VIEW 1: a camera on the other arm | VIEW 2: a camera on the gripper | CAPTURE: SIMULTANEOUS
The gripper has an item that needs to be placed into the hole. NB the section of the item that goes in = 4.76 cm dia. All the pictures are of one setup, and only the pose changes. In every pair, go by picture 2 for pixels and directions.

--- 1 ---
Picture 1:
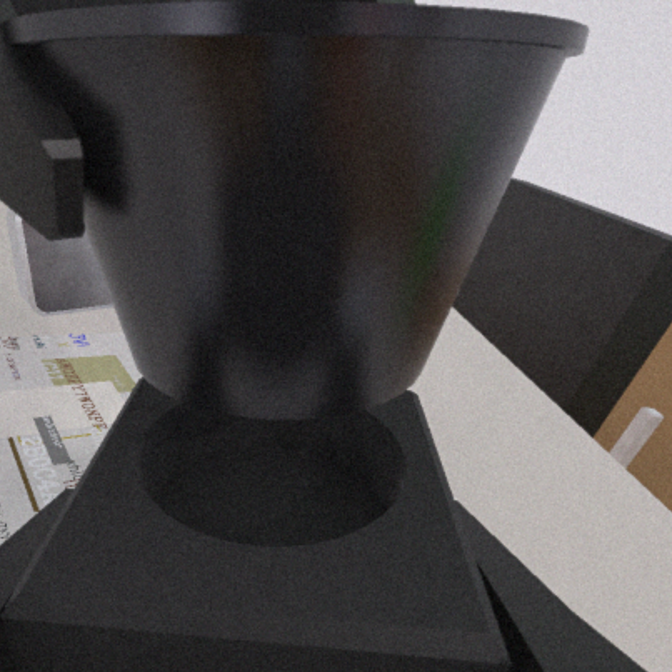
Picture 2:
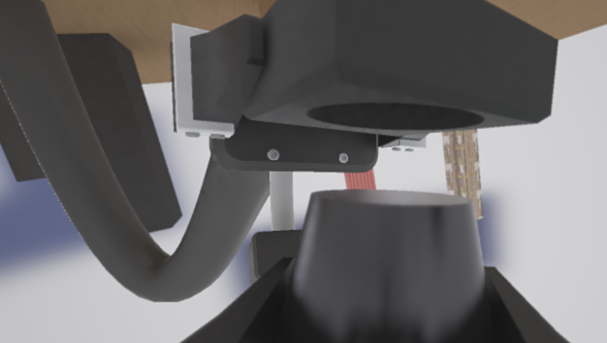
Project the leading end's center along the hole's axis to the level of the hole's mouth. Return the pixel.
[394, 120]

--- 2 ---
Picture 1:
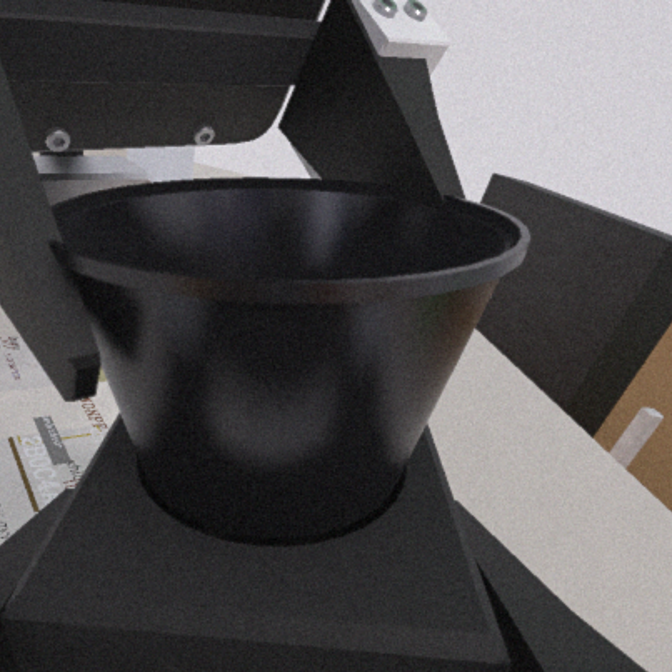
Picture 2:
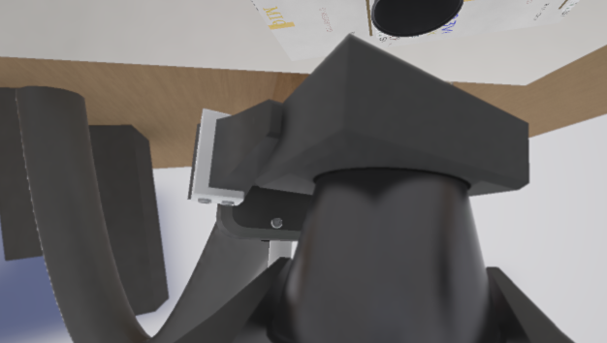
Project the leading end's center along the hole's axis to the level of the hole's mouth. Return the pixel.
[391, 186]

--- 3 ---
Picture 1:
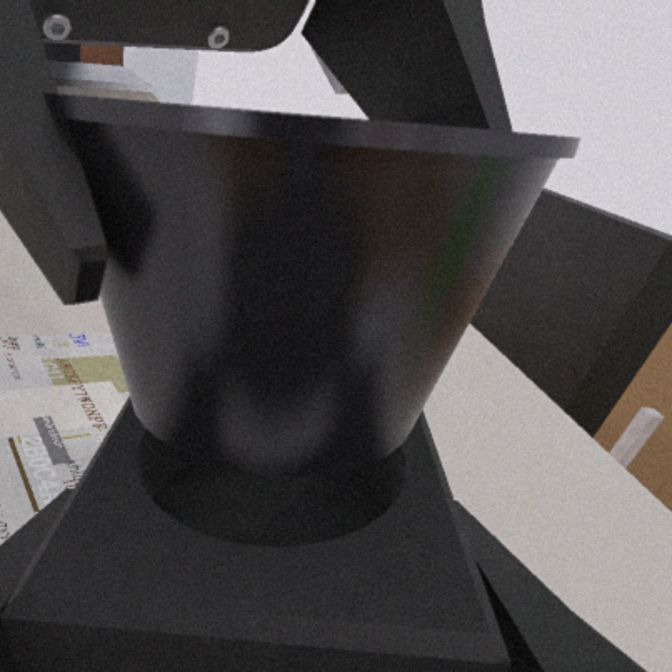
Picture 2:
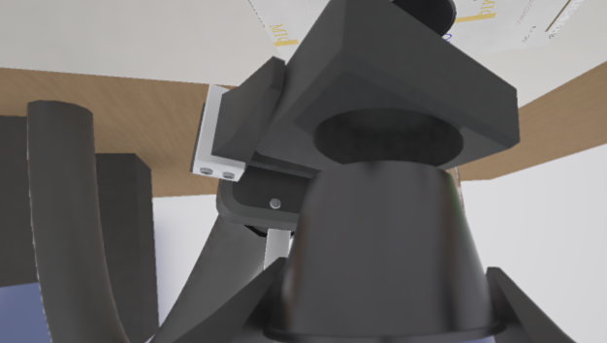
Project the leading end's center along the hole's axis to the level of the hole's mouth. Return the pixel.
[383, 149]

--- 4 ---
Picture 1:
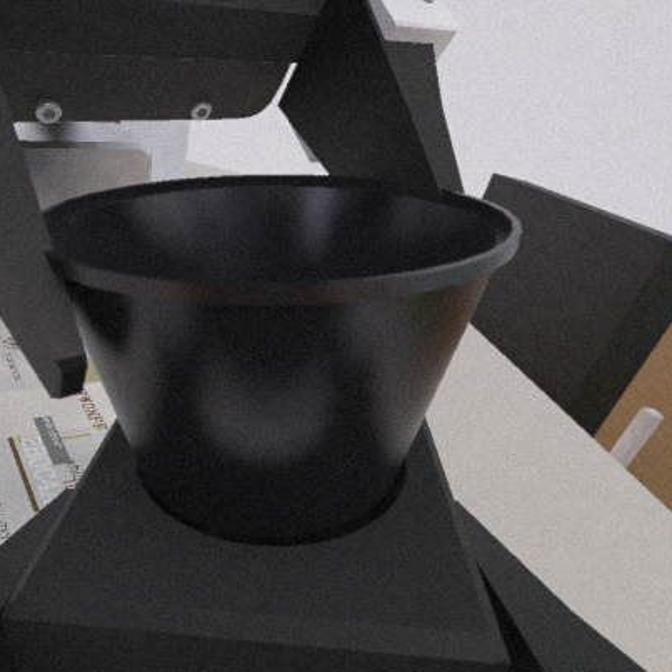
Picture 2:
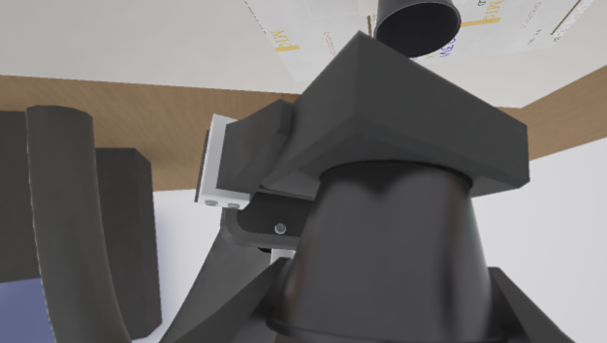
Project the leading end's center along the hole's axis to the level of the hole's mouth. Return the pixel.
[394, 185]

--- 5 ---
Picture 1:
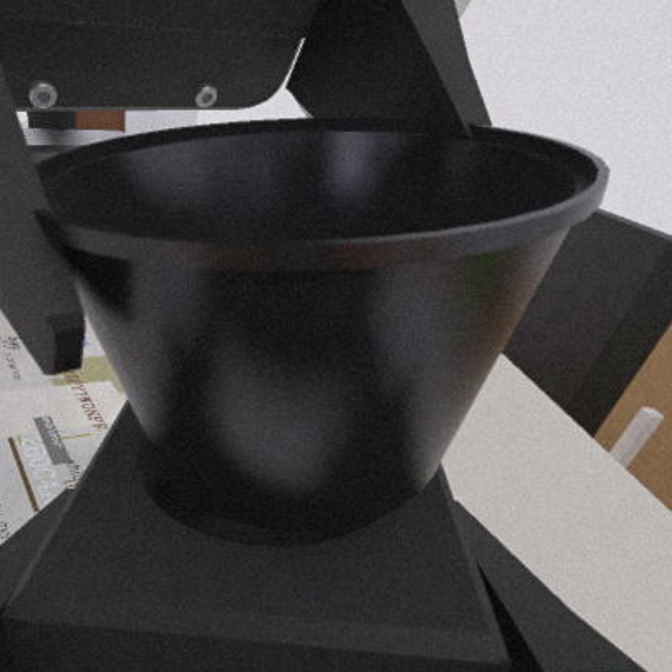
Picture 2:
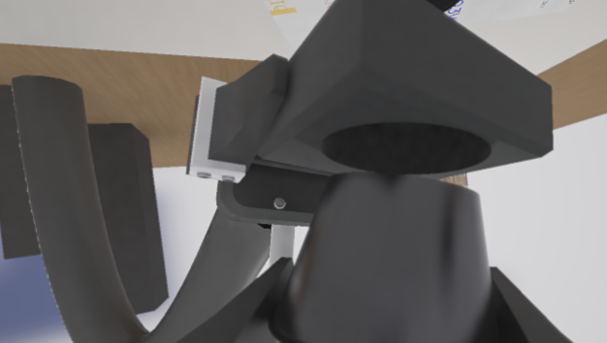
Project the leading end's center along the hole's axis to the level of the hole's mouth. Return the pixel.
[403, 161]
